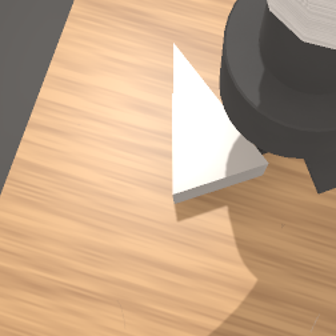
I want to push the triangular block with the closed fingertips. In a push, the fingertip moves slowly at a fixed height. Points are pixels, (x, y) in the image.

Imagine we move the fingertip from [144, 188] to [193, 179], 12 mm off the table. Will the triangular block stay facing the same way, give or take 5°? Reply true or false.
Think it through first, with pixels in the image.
In the image, it goes mostly right.
The center of mass is at [203, 139].
The push's line passes below the center of mass.
Pushing right, below the center of mass, turns it counterclockwise.
Answer: false
